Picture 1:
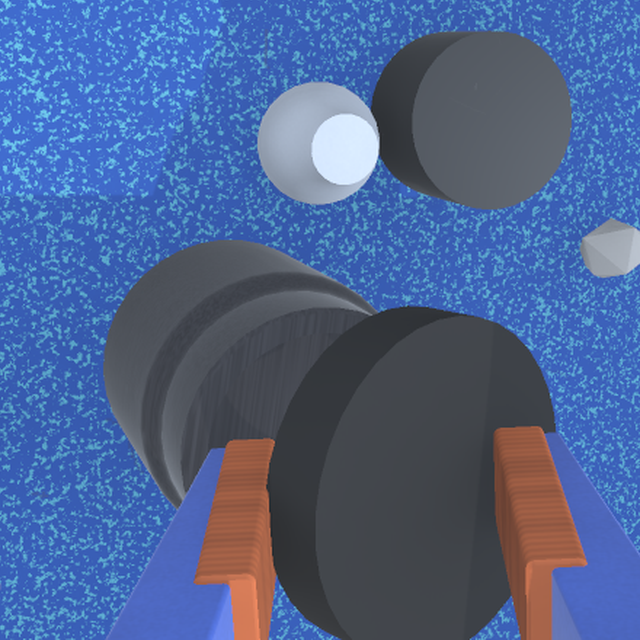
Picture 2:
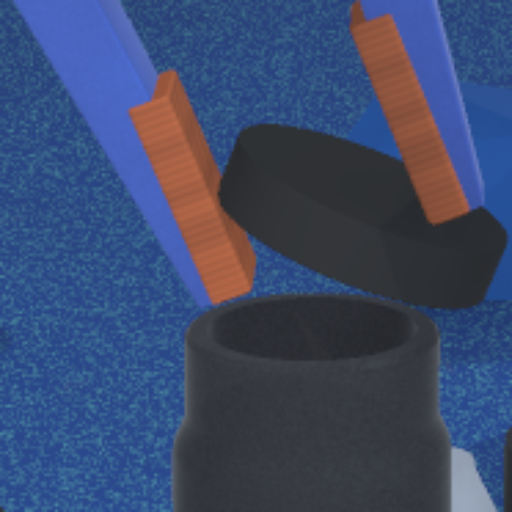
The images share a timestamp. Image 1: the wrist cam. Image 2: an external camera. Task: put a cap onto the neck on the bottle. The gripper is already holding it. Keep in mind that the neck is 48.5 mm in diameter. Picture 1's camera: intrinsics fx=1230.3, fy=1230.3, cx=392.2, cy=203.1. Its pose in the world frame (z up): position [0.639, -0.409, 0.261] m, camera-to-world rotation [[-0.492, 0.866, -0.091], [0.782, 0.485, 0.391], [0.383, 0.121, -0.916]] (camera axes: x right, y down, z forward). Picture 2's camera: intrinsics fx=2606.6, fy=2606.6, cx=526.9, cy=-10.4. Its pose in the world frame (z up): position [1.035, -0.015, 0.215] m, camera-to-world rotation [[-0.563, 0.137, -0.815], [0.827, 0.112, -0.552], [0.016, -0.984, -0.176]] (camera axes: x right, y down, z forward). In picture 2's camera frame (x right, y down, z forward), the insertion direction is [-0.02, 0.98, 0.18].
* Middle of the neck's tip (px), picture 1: [319, 444]
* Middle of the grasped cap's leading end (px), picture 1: [395, 470]
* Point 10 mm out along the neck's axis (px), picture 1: [338, 462]
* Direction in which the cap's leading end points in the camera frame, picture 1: [-0.69, -0.08, 0.72]
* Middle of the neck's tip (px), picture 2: [312, 327]
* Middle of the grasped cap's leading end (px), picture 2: [351, 242]
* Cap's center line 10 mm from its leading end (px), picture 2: [370, 195]
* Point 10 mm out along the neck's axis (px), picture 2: [312, 277]
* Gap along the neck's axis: 17.0 mm
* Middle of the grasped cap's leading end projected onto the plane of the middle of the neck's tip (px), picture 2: [351, 329]
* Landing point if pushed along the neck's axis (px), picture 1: [358, 439]

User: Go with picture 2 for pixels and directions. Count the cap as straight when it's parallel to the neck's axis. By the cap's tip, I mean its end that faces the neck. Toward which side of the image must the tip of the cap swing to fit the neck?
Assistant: Right

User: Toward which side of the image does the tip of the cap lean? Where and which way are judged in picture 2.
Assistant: Left

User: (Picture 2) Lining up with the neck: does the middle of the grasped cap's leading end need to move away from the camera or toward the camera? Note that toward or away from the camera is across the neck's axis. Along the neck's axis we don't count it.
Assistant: Away

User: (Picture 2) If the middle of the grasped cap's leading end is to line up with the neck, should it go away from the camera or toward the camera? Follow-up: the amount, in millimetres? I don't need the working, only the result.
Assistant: Away, 0.8 mm

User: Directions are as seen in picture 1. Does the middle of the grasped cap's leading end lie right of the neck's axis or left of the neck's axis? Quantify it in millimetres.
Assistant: Right, 7.3 mm

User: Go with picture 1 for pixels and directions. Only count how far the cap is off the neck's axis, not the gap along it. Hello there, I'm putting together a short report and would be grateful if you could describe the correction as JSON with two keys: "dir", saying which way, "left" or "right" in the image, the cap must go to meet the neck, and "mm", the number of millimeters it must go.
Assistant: {"dir": "left", "mm": 7.3}
